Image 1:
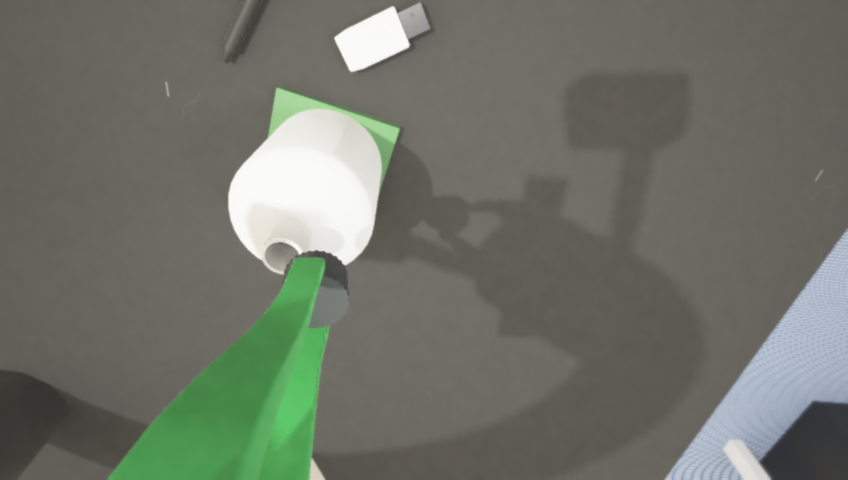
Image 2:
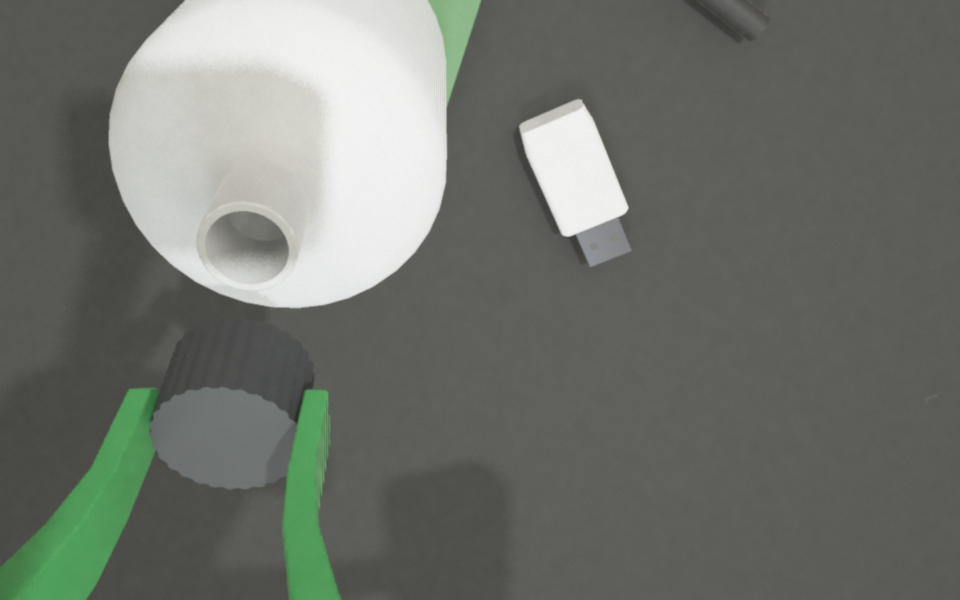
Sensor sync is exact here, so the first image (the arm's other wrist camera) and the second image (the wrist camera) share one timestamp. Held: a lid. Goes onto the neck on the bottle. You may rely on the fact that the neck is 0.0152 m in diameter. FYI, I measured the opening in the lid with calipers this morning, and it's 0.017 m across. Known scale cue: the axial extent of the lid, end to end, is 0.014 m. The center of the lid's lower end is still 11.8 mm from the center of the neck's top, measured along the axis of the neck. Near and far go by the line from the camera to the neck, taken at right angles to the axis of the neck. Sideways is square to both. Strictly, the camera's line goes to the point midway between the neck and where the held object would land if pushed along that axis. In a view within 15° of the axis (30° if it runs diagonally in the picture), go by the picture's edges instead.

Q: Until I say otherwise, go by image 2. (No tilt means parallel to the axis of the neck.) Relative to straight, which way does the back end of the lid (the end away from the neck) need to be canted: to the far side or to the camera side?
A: Camera side
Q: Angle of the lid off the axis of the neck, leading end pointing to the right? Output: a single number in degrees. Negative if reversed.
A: -2.9
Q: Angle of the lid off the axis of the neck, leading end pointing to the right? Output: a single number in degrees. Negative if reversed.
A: -2.9
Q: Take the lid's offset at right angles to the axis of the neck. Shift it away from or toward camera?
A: Toward
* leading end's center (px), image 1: (316, 276)
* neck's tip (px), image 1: (282, 257)
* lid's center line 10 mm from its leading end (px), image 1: (315, 295)
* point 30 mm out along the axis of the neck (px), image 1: (256, 312)
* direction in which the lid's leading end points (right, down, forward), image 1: [-0.19, -0.51, 0.84]
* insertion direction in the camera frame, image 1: [-0.03, -0.50, 0.86]
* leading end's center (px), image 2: (244, 369)
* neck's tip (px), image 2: (247, 248)
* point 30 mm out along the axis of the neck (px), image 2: (203, 361)
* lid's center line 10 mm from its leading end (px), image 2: (231, 419)
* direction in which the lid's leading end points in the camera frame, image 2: [-0.02, -0.63, 0.77]
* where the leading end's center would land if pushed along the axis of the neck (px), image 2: (257, 326)
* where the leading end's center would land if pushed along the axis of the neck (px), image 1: (322, 257)
